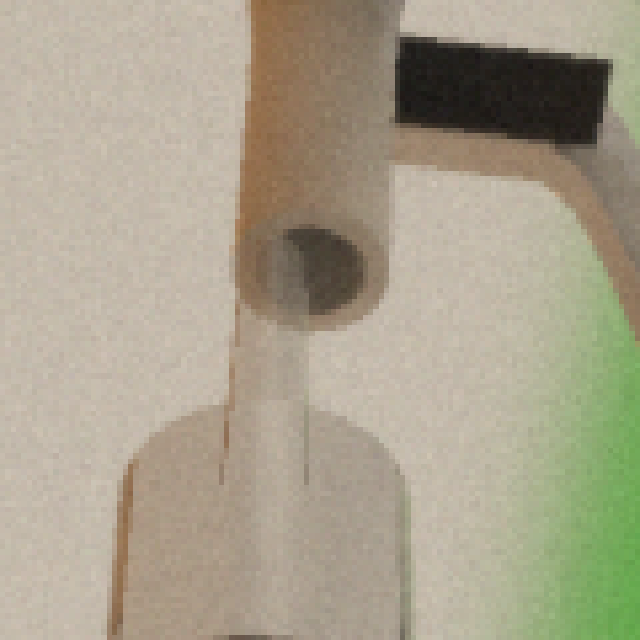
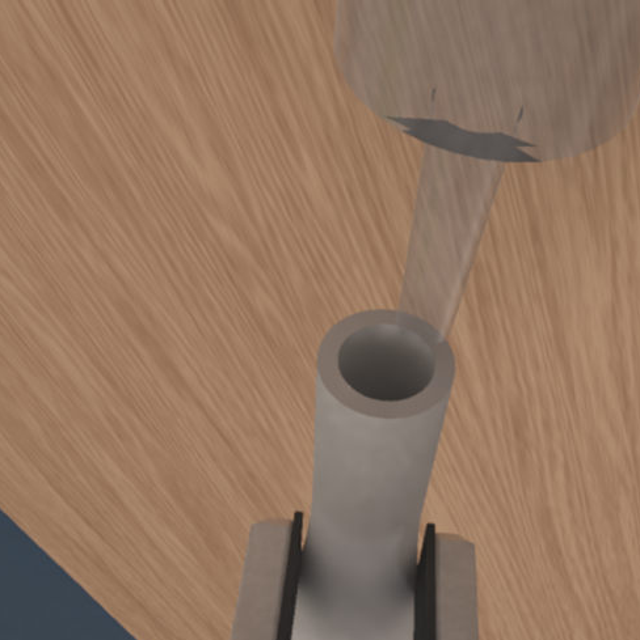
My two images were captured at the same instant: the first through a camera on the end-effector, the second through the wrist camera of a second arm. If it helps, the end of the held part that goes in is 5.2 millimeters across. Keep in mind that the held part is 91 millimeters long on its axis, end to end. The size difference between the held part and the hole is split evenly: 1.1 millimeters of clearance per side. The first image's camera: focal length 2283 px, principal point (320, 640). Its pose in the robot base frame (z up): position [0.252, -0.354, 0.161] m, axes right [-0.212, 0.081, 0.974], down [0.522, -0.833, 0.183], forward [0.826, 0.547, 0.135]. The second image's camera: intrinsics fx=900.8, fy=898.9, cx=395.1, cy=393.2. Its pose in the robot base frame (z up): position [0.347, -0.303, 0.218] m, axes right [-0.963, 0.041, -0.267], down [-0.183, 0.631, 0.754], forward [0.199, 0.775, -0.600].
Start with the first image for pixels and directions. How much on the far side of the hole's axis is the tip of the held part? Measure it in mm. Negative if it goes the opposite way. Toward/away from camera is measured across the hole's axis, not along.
-2.4
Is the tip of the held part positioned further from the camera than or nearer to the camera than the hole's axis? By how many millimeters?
Nearer, 2.4 mm
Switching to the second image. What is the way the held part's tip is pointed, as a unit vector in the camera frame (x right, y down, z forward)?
[-0.12, 0.56, 0.82]
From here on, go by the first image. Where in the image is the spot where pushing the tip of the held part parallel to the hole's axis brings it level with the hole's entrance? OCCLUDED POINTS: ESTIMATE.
(273, 240)
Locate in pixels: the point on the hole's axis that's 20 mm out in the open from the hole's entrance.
(298, 491)
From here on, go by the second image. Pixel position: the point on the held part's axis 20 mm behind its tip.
(478, 98)
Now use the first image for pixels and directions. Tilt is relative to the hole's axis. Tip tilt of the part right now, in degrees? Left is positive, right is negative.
+2°
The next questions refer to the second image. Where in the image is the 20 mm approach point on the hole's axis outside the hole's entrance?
(416, 142)
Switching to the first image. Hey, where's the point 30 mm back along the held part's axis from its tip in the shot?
(261, 602)
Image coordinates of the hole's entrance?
(310, 271)
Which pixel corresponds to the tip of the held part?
(272, 261)
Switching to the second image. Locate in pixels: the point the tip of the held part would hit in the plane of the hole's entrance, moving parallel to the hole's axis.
(421, 340)
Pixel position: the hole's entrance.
(386, 361)
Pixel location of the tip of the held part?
(424, 322)
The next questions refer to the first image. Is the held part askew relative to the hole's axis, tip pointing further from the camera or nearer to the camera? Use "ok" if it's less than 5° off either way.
ok
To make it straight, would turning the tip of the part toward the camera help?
Yes
